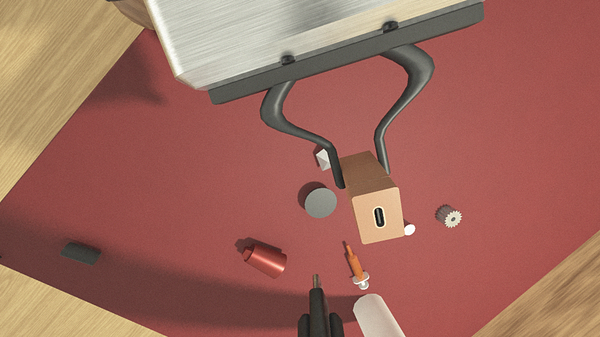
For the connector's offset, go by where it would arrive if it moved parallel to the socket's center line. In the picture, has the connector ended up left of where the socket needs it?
Yes

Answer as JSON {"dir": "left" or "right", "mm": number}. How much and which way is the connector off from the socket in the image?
{"dir": "left", "mm": 27.5}

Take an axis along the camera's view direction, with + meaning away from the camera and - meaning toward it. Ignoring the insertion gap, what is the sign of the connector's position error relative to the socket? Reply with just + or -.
+

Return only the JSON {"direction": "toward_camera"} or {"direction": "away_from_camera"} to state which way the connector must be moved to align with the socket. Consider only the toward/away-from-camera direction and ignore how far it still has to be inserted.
{"direction": "toward_camera"}
